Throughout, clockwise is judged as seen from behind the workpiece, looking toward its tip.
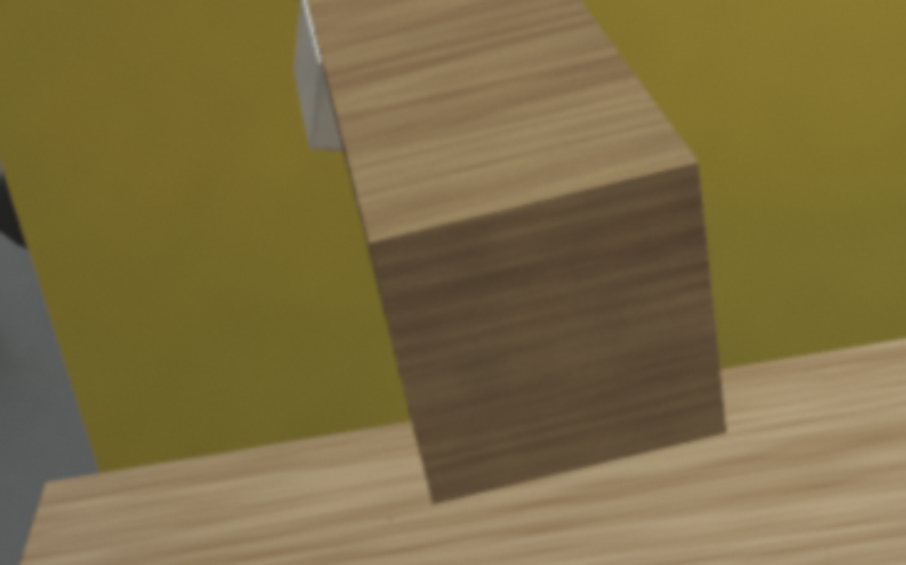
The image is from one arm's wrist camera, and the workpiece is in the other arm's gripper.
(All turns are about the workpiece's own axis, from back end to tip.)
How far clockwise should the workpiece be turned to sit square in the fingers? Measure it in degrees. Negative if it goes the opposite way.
-19

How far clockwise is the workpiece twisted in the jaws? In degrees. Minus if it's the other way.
19
